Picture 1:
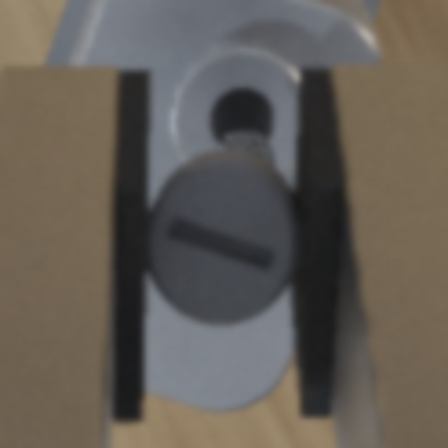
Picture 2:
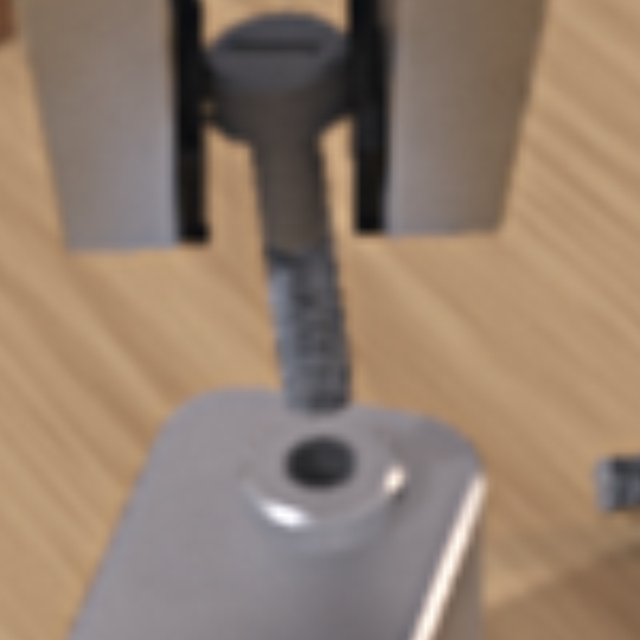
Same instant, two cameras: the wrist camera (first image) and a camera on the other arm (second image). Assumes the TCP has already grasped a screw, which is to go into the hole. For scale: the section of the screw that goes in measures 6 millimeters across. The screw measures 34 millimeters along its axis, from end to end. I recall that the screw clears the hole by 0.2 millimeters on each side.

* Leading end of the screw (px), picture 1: (244,165)
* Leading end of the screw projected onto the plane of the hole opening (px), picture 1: (242,134)
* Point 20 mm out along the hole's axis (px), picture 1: (246,192)
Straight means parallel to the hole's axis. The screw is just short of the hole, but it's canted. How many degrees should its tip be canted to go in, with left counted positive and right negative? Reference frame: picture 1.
+3°
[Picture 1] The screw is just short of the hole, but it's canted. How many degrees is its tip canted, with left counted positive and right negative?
-3°
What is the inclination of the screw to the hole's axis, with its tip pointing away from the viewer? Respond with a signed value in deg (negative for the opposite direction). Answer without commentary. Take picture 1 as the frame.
9
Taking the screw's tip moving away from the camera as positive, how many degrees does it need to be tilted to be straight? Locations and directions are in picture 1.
-9°
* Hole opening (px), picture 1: (242,120)
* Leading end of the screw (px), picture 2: (318,398)
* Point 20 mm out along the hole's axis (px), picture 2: (313,290)
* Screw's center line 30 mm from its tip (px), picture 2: (278,88)
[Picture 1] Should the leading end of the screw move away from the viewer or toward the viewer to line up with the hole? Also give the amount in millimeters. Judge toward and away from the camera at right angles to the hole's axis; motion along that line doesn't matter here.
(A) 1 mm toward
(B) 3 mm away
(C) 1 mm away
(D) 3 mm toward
A
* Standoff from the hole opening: 9 mm
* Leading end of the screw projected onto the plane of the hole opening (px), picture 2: (321,473)
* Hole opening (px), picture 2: (320,463)
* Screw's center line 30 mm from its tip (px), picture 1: (224,233)
